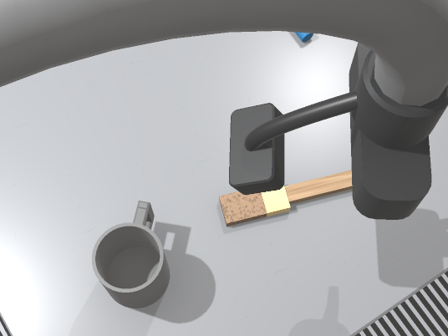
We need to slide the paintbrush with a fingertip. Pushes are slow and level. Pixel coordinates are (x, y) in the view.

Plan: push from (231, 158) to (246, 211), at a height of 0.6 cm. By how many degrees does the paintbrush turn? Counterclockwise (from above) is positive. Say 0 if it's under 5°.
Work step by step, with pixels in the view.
In the view, it goes mostly down.
The center of mass is at (283, 196).
The push's line passes left of the center of mass.
Pushing down, left of the center of mass, turns it counterclockwise.
Answer: 20
